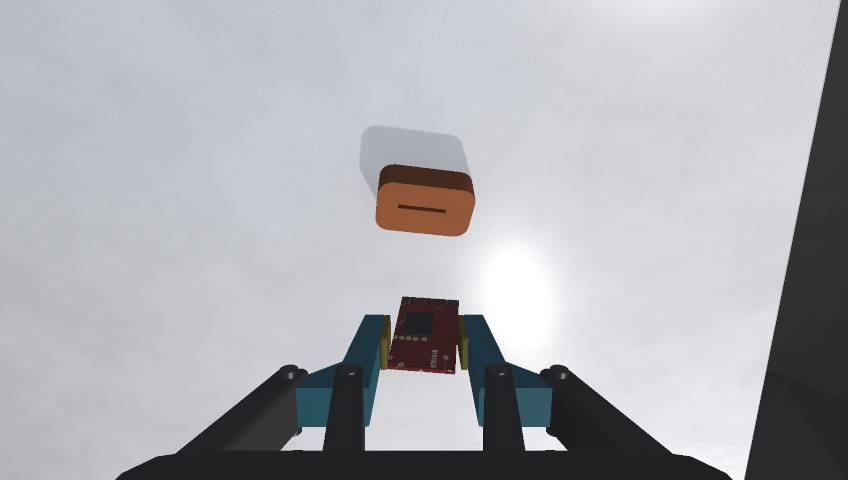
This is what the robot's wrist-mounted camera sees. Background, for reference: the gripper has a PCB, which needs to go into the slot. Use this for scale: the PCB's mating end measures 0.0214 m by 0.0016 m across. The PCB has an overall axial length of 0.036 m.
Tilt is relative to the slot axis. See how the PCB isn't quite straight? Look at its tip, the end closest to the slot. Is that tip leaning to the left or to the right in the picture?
Right
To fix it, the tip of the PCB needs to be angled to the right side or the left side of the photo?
It needs to be angled to the left side.
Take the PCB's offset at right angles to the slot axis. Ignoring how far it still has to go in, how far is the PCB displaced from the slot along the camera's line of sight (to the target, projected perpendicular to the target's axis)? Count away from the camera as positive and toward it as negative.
+4 mm
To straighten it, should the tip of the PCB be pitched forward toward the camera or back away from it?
The tip should be pitched forward toward the camera.
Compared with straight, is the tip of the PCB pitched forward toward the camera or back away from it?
The tip is pitched back away from the camera.
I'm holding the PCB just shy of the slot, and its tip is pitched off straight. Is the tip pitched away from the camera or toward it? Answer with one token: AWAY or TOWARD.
AWAY
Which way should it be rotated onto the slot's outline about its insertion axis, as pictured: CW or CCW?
CW
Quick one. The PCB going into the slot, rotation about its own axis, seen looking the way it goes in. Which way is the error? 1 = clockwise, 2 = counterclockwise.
2
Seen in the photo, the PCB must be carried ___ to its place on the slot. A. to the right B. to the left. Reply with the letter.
B
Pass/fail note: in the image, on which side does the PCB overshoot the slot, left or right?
Right
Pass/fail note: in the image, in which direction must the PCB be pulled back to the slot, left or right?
Left
